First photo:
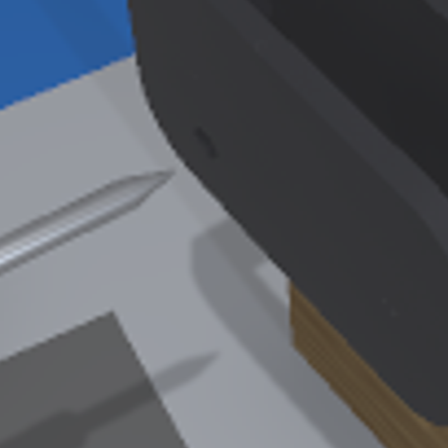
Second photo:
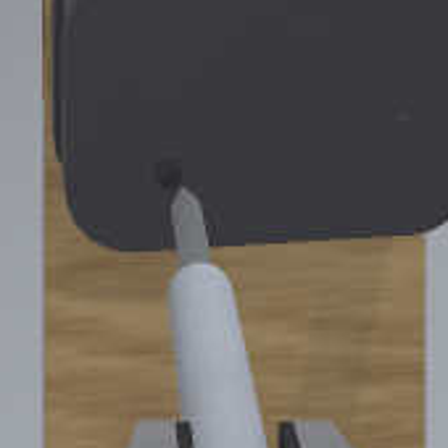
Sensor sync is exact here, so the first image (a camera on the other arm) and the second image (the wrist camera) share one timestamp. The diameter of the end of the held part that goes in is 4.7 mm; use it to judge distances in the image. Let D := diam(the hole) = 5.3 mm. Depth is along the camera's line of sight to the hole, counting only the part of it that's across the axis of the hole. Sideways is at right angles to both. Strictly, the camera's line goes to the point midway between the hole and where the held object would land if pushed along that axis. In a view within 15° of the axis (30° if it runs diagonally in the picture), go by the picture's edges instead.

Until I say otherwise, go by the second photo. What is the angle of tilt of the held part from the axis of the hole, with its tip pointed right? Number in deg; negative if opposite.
7
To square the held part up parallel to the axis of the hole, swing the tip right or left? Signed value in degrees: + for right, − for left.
-7
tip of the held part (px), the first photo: (173, 171)
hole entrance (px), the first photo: (206, 144)
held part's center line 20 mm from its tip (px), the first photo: (45, 233)
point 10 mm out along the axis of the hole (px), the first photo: (148, 179)
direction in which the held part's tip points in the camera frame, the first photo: [0.83, -0.41, 0.37]
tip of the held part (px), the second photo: (182, 188)
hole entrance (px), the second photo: (168, 173)
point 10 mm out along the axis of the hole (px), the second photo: (179, 200)
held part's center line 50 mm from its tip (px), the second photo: (213, 376)
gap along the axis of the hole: 7 mm
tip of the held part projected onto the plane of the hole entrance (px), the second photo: (175, 171)
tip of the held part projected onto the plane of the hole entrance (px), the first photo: (211, 148)
